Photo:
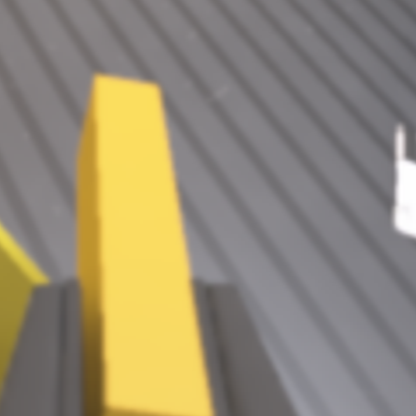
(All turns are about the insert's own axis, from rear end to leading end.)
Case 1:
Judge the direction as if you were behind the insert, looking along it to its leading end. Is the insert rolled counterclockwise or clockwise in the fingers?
clockwise
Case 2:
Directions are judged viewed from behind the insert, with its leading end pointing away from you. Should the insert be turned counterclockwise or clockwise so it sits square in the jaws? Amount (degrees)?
counterclockwise, 11.1 degrees
